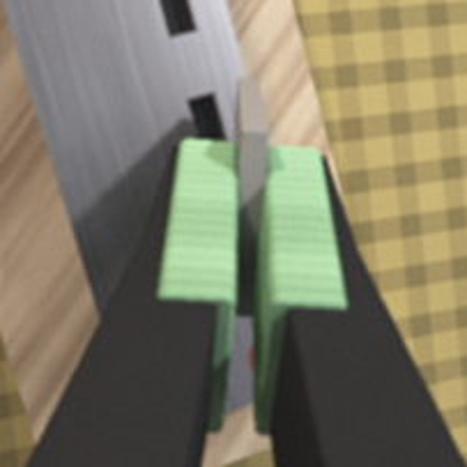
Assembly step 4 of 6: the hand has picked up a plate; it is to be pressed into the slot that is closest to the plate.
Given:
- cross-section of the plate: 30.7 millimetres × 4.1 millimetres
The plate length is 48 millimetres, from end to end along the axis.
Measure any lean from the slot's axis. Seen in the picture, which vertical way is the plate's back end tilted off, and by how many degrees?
Down, 15°
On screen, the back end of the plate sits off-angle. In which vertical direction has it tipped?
Down
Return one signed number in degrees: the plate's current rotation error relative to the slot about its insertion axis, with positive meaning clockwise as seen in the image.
18
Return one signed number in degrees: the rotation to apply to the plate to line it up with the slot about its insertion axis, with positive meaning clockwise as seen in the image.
-18
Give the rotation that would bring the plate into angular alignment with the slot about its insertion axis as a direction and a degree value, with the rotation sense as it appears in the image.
anticlockwise 18 deg
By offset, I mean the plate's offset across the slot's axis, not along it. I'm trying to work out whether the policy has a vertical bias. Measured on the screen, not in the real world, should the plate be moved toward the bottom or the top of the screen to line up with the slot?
Bottom
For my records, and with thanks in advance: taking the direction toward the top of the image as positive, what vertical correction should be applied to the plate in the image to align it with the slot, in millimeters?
-3.7 mm
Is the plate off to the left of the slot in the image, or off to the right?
It's off to the right.
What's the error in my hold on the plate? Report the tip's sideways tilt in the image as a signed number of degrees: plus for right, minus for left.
12°
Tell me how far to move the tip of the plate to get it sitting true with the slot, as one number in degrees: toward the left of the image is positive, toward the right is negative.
12°
